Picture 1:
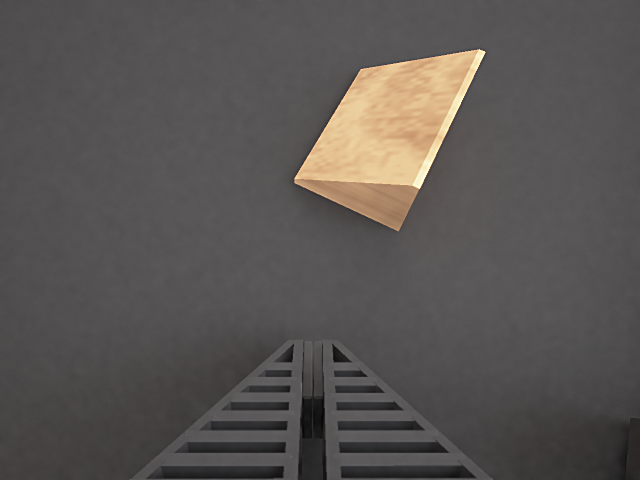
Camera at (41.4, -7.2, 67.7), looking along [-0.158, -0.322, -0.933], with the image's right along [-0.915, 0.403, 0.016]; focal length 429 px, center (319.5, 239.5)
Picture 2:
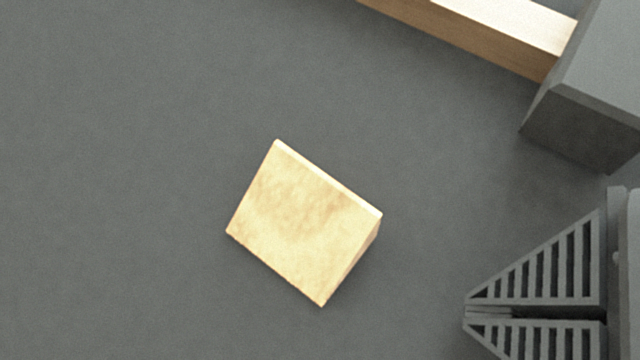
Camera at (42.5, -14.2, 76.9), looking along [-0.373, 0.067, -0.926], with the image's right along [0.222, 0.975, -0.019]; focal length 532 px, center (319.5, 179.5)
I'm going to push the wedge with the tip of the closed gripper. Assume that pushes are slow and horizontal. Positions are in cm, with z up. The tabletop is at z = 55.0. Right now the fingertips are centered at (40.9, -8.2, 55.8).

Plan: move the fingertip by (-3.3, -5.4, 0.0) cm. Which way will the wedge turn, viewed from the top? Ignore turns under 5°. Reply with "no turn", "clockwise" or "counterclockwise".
clockwise
